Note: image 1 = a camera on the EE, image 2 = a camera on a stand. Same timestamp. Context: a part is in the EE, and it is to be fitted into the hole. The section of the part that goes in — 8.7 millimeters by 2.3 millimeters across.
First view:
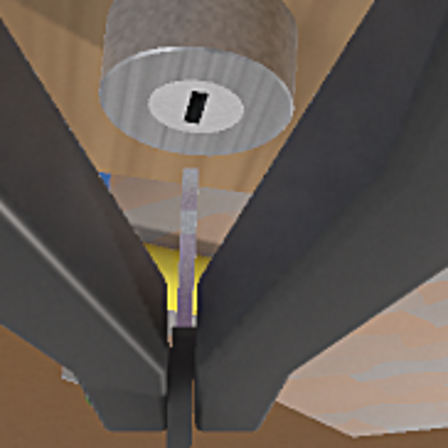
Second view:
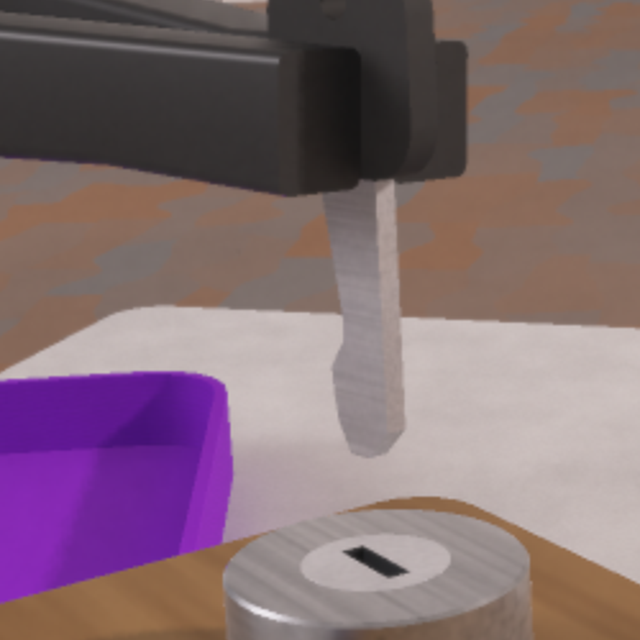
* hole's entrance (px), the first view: (195, 107)
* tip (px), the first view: (190, 172)
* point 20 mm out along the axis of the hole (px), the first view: (185, 226)
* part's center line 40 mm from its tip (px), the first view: (180, 425)
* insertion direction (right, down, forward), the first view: [0.08, -0.97, 0.25]
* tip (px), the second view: (369, 453)
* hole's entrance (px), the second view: (375, 562)
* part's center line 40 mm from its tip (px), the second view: (348, 41)
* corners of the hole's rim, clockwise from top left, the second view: (340, 552), (363, 545), (411, 572), (388, 579)
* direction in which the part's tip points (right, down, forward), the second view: [0.05, 0.99, 0.13]
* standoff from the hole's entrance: 11 mm
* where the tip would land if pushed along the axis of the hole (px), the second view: (376, 561)
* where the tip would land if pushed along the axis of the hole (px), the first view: (196, 107)

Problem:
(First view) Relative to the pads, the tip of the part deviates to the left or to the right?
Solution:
right

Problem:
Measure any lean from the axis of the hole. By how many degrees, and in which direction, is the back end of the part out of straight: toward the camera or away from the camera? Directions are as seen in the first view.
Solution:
2°, toward the camera

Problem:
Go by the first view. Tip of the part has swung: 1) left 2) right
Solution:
1

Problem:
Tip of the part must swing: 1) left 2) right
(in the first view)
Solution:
2

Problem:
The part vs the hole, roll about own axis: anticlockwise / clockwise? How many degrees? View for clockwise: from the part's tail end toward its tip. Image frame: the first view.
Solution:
anticlockwise, 8°

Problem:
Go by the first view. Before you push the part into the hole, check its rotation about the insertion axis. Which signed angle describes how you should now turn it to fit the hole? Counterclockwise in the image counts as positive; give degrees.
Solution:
-8°
